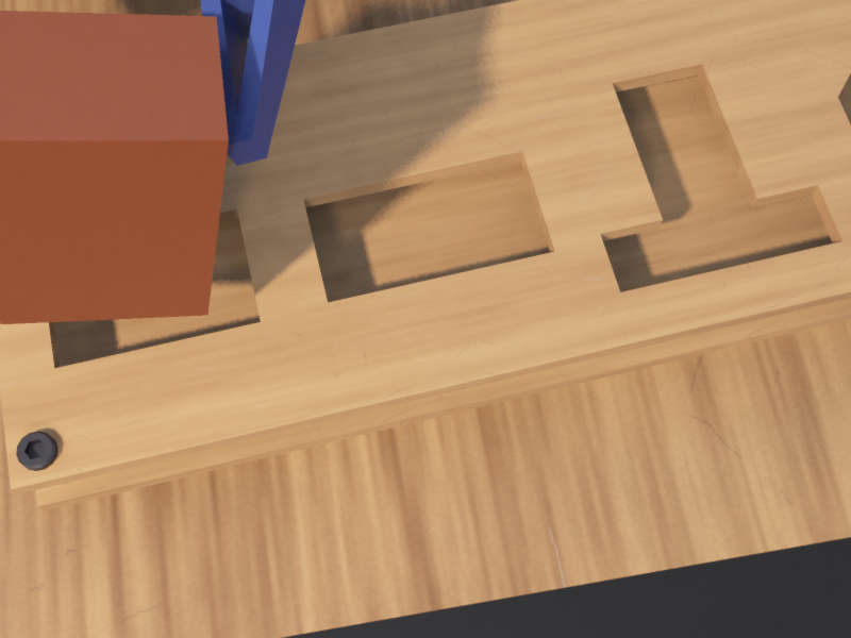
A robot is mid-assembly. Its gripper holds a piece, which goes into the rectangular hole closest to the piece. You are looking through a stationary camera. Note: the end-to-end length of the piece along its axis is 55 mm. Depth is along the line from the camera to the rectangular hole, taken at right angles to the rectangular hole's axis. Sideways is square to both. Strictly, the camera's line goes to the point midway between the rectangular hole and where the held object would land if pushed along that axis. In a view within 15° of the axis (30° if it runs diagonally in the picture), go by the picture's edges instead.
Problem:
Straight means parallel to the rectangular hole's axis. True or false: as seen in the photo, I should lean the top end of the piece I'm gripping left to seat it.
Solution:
True
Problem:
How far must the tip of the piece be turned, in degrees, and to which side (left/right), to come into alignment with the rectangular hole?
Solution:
12 degrees, right
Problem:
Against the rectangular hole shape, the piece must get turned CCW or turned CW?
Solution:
CCW
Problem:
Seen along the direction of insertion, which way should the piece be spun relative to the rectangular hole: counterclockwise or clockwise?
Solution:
It should be spun counterclockwise.
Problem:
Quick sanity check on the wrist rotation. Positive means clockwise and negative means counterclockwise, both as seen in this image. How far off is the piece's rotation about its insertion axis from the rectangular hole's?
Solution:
5°
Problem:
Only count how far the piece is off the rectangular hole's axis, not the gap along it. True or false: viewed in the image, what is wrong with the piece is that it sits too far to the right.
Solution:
False
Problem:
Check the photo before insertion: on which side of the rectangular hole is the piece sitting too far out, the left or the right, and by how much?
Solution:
The left, 5 mm
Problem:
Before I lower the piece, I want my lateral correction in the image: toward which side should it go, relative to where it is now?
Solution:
The right.
